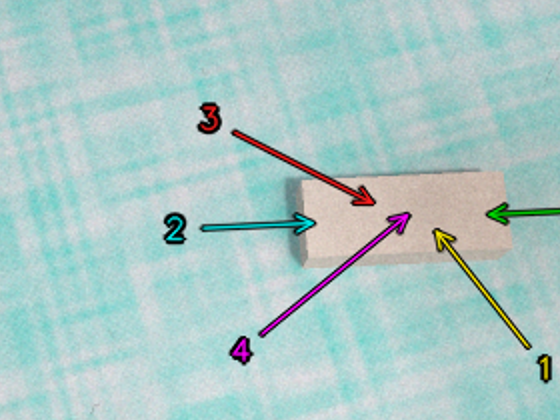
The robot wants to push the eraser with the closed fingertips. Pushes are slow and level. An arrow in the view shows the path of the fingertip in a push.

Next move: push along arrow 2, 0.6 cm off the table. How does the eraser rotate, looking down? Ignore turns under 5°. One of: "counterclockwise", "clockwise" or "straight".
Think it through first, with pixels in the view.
The push goes from [203, 228] to [312, 223].
In the view, it goes mostly right.
The center of mass is at [400, 220].
The push's line passes through the center of mass.
Pushing right, through the center of mass, slides it with almost no turn.
Answer: straight
